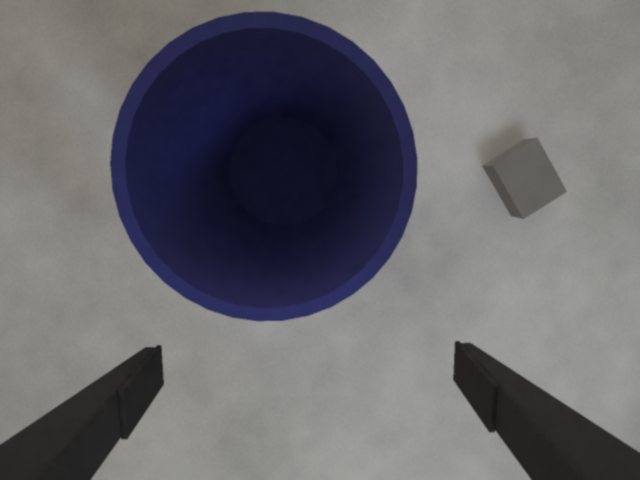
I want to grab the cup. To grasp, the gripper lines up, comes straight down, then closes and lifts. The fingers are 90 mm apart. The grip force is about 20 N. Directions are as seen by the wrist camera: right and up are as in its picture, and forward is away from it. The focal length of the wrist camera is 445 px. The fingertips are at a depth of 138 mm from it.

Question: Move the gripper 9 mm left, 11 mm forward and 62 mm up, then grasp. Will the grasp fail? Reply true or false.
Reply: false

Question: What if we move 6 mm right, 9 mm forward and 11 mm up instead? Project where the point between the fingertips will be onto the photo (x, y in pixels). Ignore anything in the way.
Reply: (329, 322)

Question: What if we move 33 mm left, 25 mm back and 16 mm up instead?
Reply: (177, 327)
